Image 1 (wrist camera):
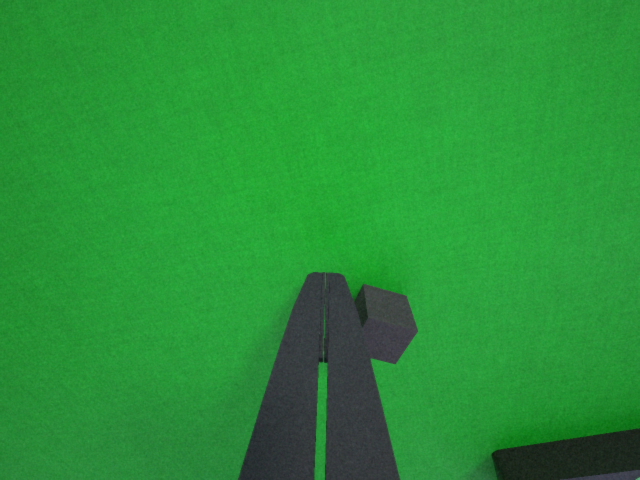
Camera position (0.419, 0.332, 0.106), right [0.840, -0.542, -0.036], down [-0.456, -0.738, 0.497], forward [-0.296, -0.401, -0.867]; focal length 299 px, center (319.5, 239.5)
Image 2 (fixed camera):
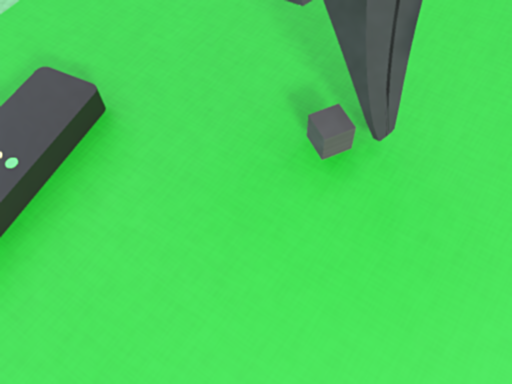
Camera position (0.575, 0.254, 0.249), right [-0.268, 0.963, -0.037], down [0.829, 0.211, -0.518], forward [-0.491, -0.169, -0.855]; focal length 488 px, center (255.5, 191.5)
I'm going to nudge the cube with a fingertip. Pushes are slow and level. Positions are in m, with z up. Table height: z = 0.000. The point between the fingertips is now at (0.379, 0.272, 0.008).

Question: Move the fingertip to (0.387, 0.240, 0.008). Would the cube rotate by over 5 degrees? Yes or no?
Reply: Yes

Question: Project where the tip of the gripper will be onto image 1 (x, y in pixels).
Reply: (381, 317)
